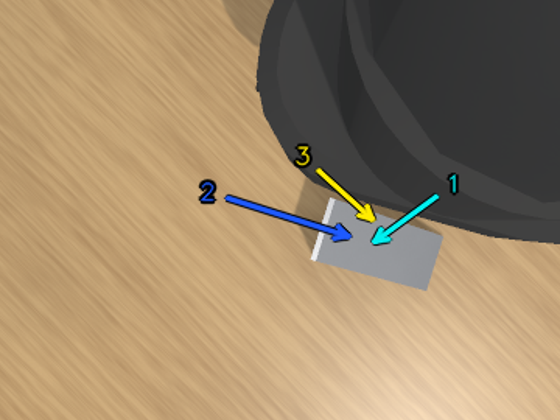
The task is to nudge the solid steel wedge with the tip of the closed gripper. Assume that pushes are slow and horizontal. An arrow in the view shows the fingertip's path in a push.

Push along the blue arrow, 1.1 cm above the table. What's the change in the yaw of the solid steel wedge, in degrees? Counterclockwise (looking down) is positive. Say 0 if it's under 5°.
0
